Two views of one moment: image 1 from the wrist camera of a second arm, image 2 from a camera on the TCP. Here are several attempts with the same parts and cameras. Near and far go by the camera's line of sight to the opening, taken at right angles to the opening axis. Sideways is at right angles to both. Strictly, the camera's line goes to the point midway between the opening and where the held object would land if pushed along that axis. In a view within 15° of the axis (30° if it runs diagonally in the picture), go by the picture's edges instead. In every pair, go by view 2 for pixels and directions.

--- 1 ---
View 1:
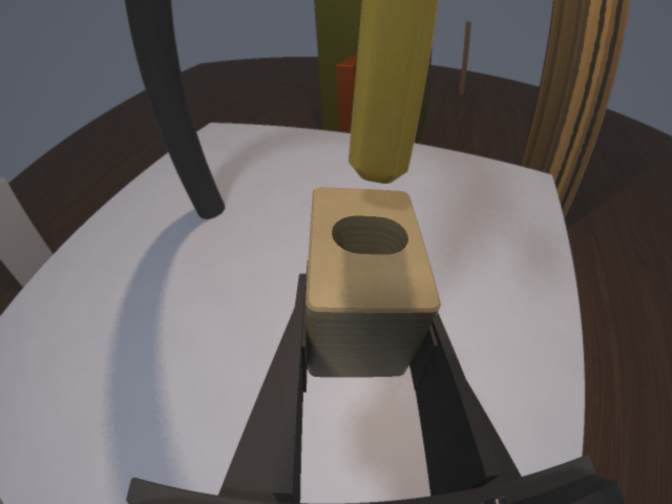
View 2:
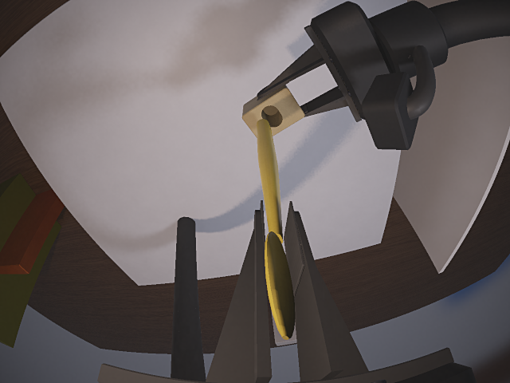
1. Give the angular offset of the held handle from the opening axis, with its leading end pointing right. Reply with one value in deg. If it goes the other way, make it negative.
0
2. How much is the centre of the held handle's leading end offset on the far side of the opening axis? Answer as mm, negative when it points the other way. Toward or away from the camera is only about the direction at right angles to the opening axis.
+3
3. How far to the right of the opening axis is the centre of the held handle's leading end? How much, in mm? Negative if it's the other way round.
-8
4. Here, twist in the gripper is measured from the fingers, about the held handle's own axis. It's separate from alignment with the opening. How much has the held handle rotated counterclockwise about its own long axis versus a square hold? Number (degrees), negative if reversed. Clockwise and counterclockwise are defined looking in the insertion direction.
+24
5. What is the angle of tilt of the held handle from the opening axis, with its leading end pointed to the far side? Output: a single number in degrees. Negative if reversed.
0
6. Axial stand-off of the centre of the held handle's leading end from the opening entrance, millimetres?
13 mm

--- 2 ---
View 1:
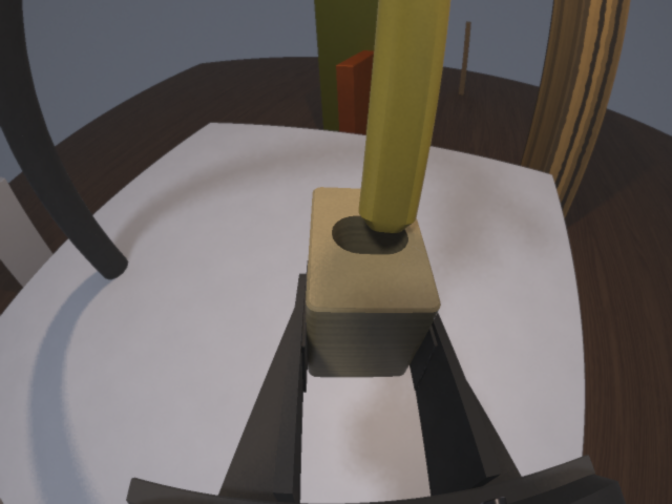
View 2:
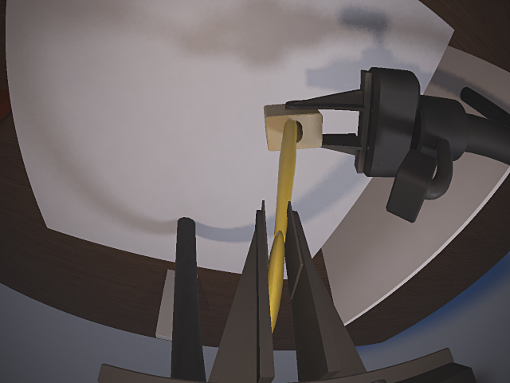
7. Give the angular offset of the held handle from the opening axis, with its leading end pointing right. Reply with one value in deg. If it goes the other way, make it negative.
+9
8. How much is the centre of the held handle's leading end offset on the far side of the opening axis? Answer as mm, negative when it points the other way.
-5
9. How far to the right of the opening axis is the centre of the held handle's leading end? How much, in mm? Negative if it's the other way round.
-1
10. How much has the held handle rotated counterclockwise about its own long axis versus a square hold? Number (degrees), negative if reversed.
+3
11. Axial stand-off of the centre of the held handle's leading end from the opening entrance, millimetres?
1 mm

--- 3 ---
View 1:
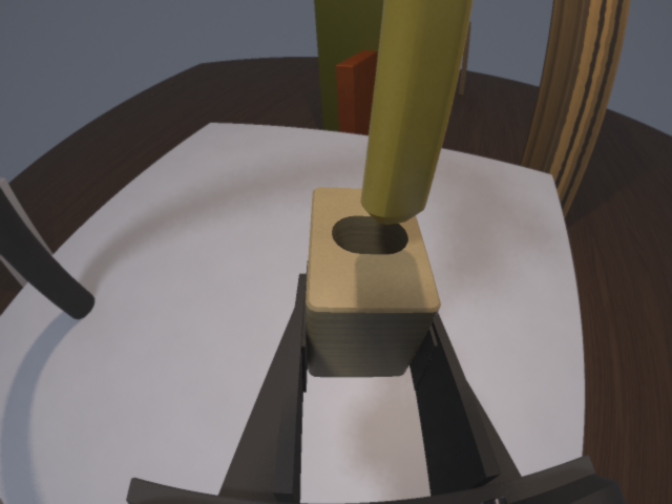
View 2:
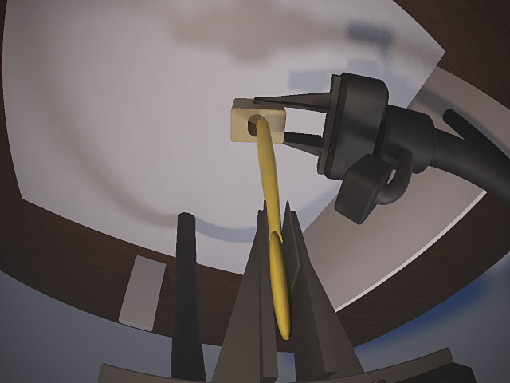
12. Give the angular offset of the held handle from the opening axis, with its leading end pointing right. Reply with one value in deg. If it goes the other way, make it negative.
0
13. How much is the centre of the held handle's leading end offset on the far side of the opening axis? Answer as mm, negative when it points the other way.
-2
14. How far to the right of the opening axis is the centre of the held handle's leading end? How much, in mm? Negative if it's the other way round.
+5
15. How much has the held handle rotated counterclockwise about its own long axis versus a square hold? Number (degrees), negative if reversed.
+15
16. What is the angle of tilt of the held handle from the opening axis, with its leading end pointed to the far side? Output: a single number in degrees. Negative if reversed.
0
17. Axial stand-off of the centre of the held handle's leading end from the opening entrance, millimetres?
11 mm

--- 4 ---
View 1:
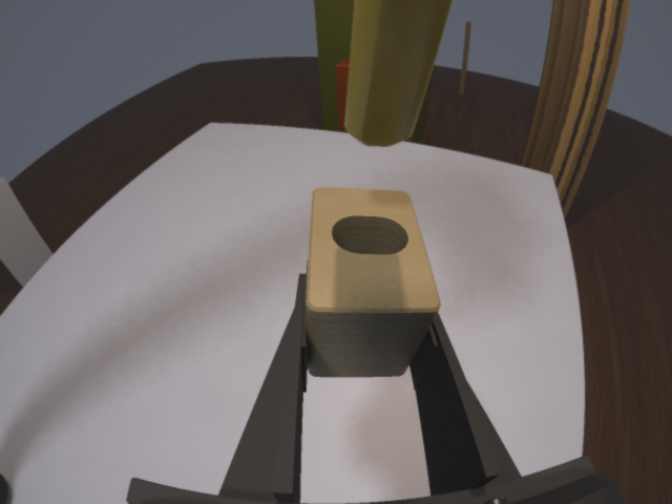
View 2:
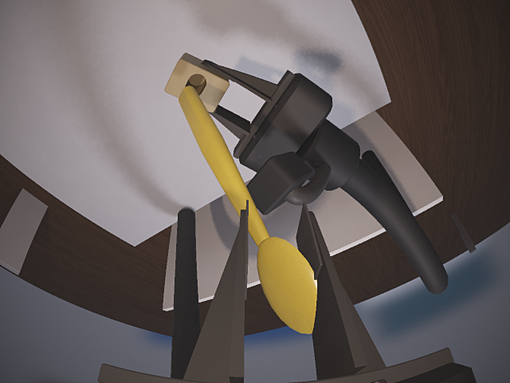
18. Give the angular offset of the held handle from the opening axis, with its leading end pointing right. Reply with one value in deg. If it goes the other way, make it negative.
-21
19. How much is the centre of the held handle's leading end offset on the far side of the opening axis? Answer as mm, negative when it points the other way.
0
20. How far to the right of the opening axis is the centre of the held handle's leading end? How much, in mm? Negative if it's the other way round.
-6
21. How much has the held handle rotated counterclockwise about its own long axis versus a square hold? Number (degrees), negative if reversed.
-31
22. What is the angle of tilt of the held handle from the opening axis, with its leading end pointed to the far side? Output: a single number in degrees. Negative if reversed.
-6
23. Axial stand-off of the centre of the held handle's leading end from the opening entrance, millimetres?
26 mm
